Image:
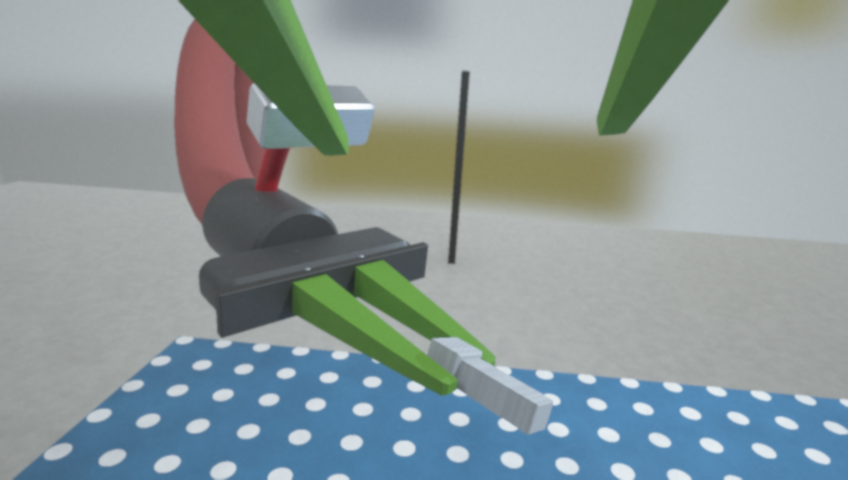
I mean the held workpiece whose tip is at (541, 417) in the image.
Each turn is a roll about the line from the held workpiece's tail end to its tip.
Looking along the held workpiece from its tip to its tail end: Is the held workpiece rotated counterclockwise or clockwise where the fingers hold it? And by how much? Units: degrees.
clockwise, 17°
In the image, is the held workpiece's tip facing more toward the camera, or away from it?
toward
